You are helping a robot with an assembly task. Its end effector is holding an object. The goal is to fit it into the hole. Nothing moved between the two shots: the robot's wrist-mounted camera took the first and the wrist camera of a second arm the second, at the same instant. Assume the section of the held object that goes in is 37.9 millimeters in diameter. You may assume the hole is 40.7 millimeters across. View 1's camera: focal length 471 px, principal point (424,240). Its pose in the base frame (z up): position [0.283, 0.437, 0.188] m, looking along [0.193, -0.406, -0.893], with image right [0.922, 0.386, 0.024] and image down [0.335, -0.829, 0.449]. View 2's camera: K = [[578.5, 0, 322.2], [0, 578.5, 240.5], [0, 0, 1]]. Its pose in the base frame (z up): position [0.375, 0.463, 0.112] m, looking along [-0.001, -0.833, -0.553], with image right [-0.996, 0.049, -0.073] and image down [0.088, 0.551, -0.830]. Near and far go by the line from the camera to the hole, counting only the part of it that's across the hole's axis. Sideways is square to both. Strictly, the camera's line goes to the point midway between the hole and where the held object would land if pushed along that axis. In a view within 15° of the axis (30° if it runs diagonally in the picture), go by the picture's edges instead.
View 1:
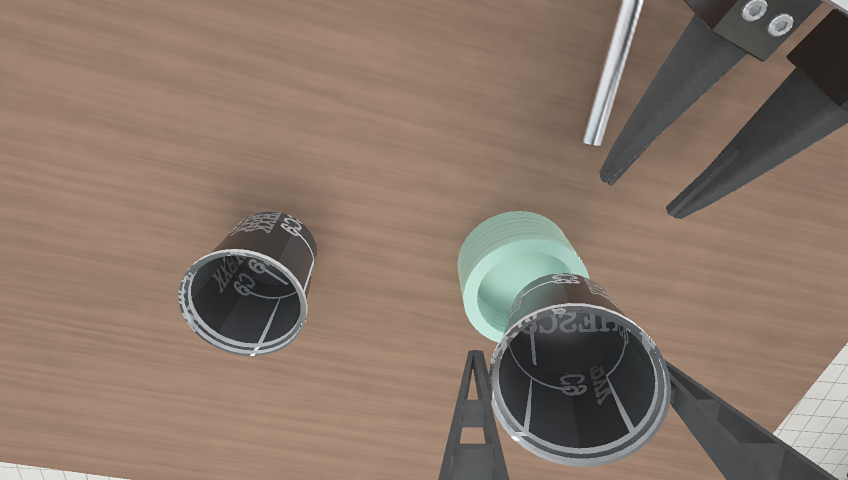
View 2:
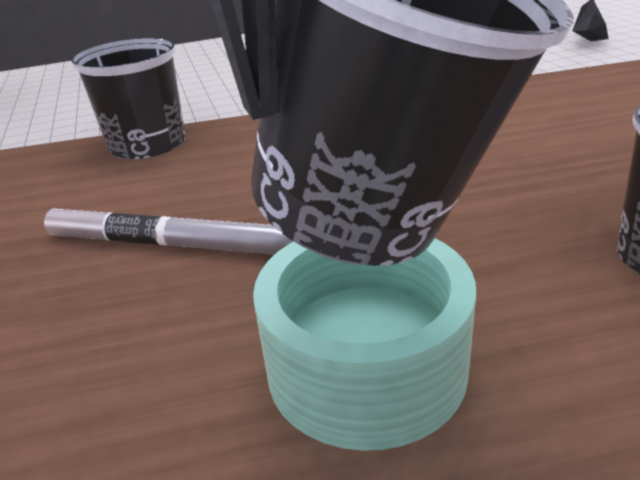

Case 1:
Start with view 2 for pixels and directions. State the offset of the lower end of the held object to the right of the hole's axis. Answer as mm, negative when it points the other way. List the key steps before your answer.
Leading end at (346,197), hole at (362,282)
Gap along the axis ≈ 27.8 mm
Pushed straight in, it lands at (352,305)
Its miss has a component of 11.7 px to the left
Scale that way ≈ 4.36 px/mm
Offset = 11.7 / 4.36 = 2.7 mm
Answer: -2.7
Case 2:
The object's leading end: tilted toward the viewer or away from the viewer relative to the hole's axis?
away
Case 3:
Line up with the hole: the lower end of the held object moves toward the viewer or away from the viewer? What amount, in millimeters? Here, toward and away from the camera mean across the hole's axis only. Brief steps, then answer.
View 2: leading end at (346,197), hole at (362,282)
View 1: leading end at (562,325), hole at (526,295)
Let g be the gap along the axis, d the offset away from view 2's camera, and s the offset to the right in view 2
s ≈ -2.7 mm
In view 2 it looks 16.9 mm out along the axis: 0.79 g + 0.62 d + 0.01 s = 16.9
In view 1 it looks 8.0 mm across the axis (right is positive): -0.76 d - 0.64 s = 8.0
Solving: g = 27.9 mm, d = -8.3 mm
Answer: 8.3 mm away
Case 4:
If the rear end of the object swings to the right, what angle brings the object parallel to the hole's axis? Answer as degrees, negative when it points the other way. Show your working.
Leading end at (346,197)
30 mm back along its center line: (395,55)
If it were straight, that would be at (337,42)
The difference has a component of 57.2 px to the right
At about 6.03 px/mm, that's 57.2 / 6.03 = 9.5 mm
Its rear end leans asin(9.5 / 30) = 18° that way, so its leading end points to the left
Answer: -18
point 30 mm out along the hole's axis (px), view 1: (545,343)
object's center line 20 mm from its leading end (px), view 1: (567,349)
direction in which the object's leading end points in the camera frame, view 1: [0.21, -0.20, 0.96]
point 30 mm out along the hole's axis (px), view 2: (357,168)
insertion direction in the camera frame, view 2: [0.07, 0.83, 0.55]
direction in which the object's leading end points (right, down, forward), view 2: [-0.24, 0.73, 0.64]
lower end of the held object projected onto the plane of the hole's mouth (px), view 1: (543,282)
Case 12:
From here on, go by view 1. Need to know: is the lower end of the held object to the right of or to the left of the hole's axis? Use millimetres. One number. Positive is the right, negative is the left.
8.1
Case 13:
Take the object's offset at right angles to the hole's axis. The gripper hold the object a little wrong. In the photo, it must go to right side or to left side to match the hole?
Left side
